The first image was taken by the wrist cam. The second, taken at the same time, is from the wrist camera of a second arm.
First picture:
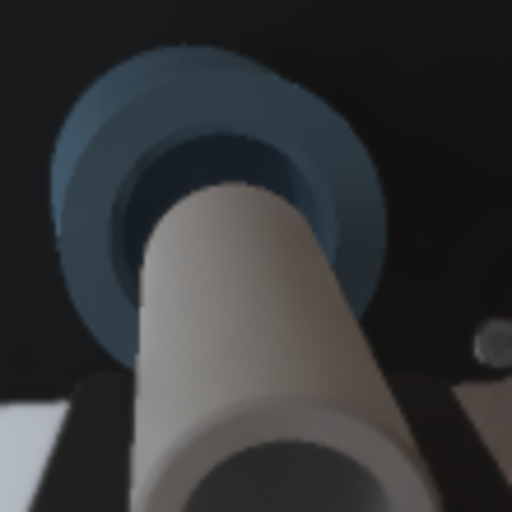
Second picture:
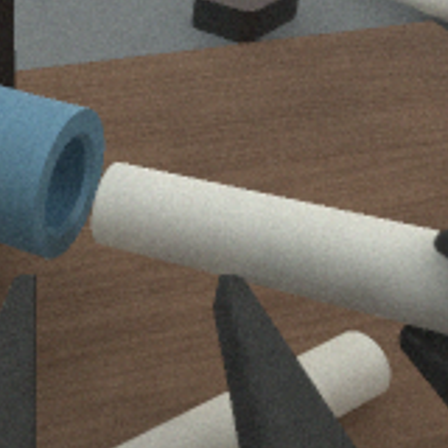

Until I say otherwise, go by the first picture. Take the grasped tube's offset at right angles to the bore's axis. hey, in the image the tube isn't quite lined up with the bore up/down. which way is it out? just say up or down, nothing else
down
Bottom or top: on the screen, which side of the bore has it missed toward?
bottom
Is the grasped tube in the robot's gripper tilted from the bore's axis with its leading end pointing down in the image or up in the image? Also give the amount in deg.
0 degrees
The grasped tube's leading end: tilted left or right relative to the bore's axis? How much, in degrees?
4 degrees right
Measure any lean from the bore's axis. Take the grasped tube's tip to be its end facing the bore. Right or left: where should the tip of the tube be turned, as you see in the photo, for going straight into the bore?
left
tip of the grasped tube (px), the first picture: (232,273)
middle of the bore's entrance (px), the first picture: (222,235)
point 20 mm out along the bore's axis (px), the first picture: (241,262)
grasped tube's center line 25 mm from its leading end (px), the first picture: (240,316)
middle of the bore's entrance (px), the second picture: (70,185)
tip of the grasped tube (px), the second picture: (109,203)
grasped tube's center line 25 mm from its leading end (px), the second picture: (222,230)
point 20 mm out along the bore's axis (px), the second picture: (154,210)
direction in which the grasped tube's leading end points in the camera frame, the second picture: [-0.87, -0.27, 0.42]
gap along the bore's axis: 11 mm
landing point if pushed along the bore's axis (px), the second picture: (65,190)
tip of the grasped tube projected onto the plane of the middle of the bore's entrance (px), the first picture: (222,258)
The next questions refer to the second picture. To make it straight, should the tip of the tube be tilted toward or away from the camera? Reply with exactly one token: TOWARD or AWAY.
TOWARD
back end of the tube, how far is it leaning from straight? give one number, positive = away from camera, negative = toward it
-2°
